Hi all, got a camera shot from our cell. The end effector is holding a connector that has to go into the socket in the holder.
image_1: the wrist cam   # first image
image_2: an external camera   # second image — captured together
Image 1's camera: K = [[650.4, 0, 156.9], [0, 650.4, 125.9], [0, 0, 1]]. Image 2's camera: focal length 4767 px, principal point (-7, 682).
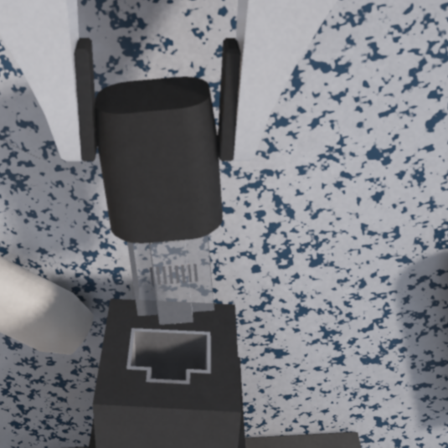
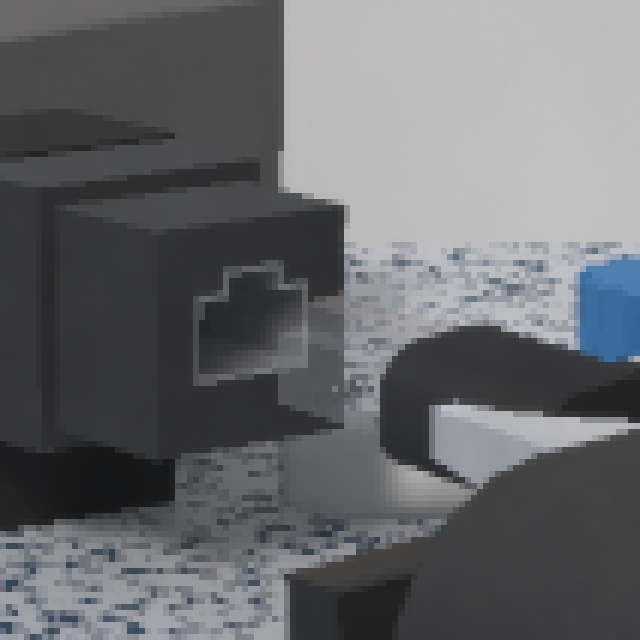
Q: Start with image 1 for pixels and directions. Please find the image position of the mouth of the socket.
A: (169, 350)
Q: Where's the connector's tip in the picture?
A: (175, 299)
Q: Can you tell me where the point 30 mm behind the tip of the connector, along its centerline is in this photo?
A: (156, 127)
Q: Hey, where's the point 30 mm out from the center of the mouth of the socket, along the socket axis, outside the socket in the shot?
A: (171, 204)
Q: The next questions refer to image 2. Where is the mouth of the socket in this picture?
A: (252, 332)
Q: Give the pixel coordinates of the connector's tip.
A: (321, 353)
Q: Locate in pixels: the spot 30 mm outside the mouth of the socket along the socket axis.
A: (457, 388)
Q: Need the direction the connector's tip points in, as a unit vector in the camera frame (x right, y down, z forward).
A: [-0.65, -0.28, 0.70]
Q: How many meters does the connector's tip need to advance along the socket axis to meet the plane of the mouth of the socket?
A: 0.0116 m
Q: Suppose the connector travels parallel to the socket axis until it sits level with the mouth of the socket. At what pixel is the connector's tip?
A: (245, 333)
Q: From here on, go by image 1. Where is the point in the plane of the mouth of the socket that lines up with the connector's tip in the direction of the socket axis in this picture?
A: (174, 350)
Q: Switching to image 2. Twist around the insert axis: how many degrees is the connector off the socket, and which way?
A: 4°, counterclockwise
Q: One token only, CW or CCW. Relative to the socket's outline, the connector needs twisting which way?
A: CW
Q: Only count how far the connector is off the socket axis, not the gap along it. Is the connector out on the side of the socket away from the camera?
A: No
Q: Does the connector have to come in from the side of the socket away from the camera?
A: No
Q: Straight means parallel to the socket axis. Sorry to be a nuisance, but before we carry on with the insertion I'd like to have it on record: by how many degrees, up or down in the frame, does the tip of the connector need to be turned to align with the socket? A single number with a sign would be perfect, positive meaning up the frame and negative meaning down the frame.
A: -2°
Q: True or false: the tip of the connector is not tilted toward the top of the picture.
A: False
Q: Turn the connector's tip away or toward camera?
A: away
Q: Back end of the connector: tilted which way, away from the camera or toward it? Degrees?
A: Away from the camera, 7°
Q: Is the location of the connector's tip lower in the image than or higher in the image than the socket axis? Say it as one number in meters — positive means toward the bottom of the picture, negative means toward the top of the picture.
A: 0.0002
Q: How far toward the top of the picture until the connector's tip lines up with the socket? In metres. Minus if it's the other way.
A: 0.0002
